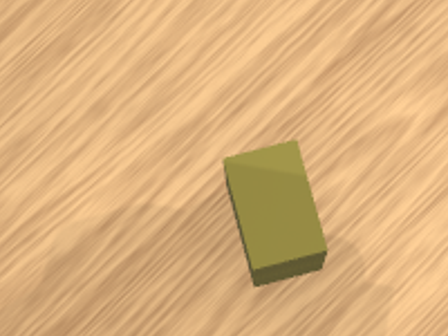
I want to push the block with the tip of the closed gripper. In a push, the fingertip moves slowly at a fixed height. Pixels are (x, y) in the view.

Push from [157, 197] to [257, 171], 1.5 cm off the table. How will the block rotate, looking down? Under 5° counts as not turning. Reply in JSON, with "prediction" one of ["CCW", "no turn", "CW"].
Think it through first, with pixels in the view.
In the view, it goes mostly right.
The center of mass is at [274, 216].
The push's line passes above the center of mass.
Pushing right, above the center of mass, turns it clockwise.
Answer: {"prediction": "CW"}
